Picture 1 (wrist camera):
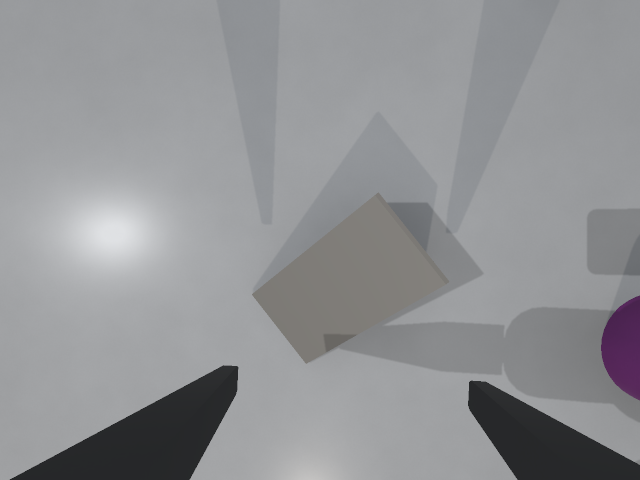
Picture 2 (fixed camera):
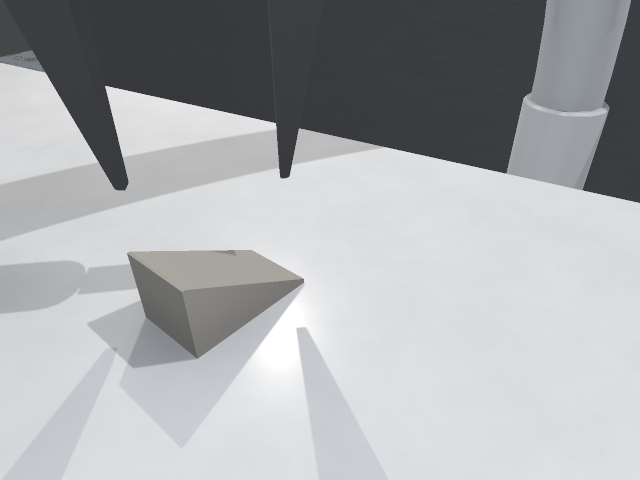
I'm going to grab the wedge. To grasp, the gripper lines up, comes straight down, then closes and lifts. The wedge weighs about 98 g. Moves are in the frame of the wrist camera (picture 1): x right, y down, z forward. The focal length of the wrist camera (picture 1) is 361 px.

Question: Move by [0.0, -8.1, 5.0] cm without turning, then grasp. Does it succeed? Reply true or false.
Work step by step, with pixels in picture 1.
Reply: Open fingertips: [260, 191] and [429, 198]
Their height above the table: 1.6 cm
Way in: clear.
The fingers overlap it by 3.1 cm from their tips.
They only catch its edge, so the first finger pushes it aside.
Answer: false
